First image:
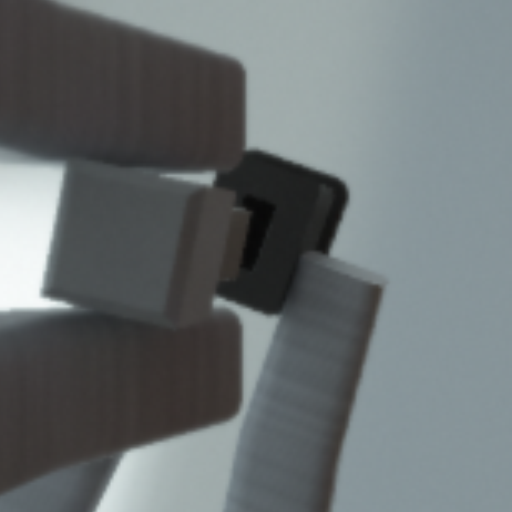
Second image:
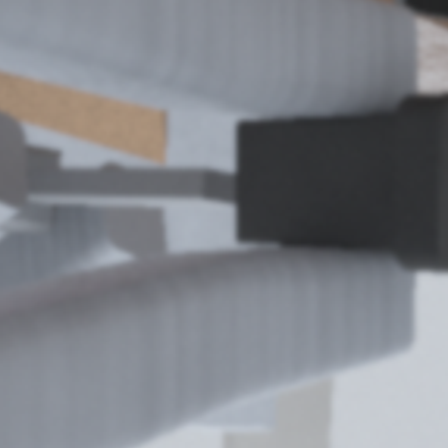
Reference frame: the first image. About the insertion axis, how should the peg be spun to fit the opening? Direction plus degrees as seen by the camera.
CW 8°
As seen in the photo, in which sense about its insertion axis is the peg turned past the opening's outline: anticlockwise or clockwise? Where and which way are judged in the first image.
anticlockwise
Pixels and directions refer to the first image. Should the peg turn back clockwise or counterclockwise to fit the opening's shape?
clockwise
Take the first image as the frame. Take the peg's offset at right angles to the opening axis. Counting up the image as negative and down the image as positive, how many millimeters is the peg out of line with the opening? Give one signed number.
+1.0 mm
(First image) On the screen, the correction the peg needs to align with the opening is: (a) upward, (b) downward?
(a) upward
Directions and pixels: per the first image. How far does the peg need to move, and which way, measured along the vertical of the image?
1.0 mm toward the top
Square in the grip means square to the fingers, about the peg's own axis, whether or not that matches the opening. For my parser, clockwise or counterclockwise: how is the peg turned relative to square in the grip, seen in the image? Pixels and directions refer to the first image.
clockwise
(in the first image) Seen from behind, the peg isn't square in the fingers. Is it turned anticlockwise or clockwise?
clockwise
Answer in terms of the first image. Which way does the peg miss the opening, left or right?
left
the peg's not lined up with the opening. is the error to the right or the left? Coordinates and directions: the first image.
to the left
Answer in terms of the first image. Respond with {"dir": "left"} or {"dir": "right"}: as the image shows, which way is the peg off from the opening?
{"dir": "left"}
